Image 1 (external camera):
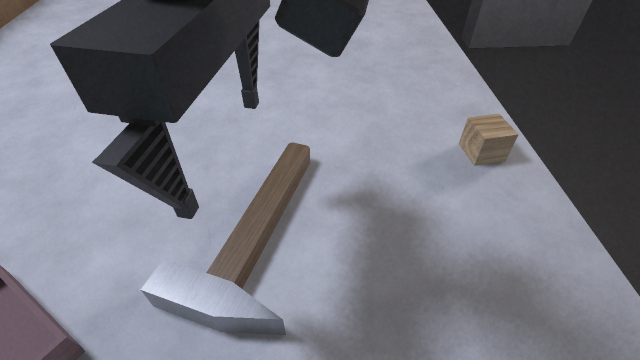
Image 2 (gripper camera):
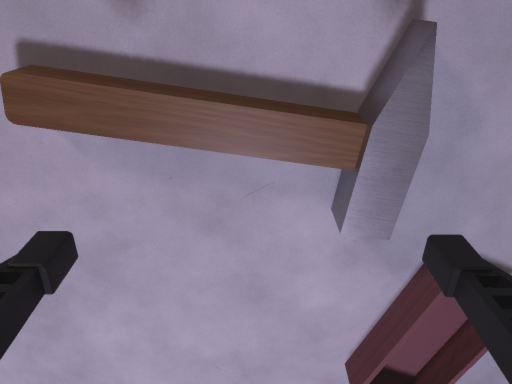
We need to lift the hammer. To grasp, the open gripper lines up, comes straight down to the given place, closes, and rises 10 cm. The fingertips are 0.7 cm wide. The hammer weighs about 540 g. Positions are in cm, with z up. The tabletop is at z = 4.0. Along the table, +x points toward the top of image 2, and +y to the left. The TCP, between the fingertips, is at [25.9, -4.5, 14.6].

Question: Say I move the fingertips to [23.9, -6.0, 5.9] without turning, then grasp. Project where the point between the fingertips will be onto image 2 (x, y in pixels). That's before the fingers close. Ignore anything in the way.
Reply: [282, 180]

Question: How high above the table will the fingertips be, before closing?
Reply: 1.9 cm

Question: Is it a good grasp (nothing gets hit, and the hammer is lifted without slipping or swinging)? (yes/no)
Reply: no
